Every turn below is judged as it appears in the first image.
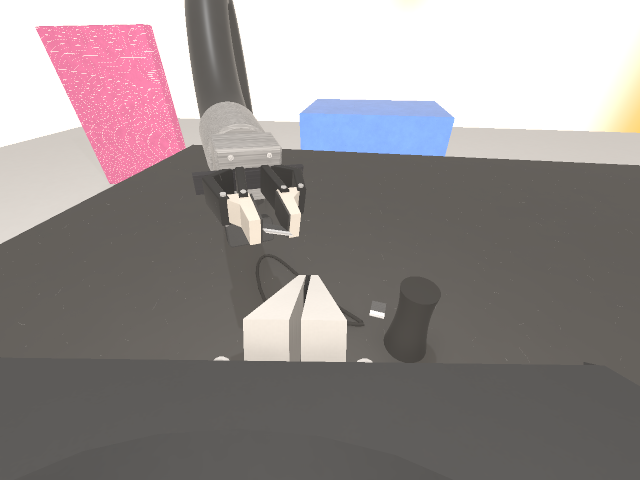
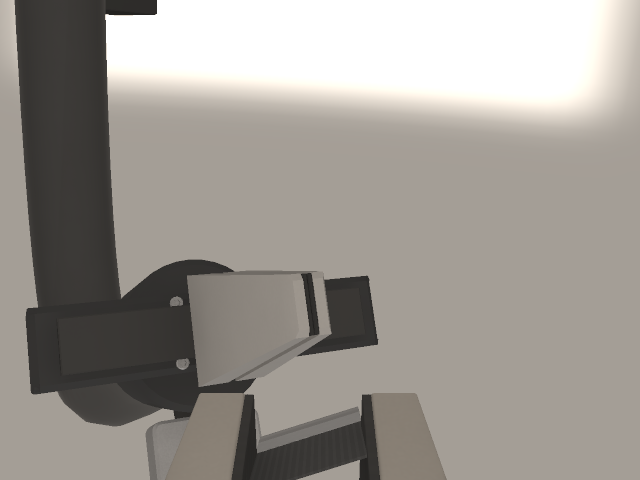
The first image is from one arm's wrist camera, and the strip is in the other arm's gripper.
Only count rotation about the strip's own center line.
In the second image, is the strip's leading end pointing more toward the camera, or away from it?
away

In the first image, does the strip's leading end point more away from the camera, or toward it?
toward

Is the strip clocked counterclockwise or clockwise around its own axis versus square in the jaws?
clockwise

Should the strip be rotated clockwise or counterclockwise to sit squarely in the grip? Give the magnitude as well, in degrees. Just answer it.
counterclockwise, 18 degrees
